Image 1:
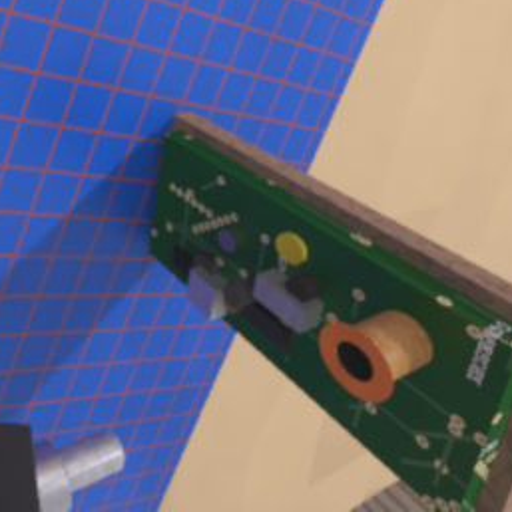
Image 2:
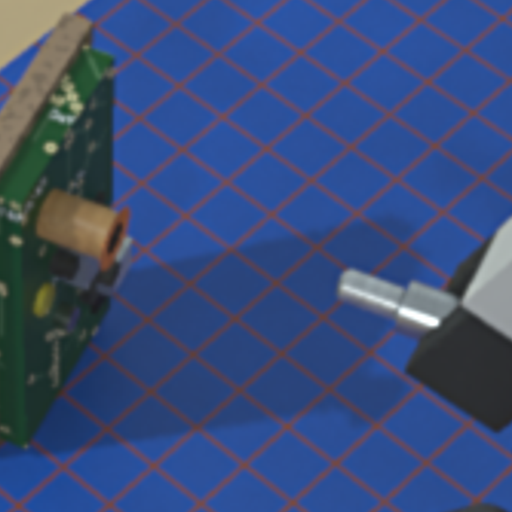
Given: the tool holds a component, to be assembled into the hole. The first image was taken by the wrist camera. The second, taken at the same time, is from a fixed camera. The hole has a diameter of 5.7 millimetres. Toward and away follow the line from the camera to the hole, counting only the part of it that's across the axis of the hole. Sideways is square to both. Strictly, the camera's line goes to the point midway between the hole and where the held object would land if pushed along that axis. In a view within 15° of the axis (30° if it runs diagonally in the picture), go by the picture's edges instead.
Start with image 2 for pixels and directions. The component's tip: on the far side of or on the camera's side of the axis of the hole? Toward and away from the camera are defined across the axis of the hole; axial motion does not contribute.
far side
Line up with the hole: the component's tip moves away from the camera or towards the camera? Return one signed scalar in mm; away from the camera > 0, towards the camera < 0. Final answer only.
-20
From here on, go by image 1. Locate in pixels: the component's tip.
(117, 447)
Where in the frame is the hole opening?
(354, 361)
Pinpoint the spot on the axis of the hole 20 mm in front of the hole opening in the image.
(260, 406)
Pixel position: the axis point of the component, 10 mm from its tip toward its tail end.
(61, 471)
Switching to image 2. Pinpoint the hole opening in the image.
(115, 238)
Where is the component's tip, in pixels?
(340, 282)
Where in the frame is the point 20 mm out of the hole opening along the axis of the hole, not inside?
(229, 281)
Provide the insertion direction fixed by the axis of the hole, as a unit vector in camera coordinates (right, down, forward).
[-0.89, -0.34, 0.31]
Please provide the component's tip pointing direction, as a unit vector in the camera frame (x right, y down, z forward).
[-0.90, -0.34, 0.26]
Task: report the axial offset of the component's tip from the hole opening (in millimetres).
33 mm
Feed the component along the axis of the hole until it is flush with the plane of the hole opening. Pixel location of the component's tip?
(156, 213)
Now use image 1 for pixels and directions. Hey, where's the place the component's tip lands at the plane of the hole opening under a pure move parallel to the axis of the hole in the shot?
(266, 378)
